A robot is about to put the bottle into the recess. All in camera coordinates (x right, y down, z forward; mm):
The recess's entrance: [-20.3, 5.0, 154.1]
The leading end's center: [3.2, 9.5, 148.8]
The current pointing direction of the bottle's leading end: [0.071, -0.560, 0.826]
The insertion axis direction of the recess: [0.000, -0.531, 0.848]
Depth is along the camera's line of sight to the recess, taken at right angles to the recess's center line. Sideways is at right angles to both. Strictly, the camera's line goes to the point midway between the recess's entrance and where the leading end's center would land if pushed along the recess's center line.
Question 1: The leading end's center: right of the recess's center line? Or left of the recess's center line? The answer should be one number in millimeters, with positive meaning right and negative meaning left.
23.5

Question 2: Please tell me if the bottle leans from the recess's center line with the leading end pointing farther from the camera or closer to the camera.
closer

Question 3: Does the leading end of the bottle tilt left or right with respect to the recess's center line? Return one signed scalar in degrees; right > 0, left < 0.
3.8
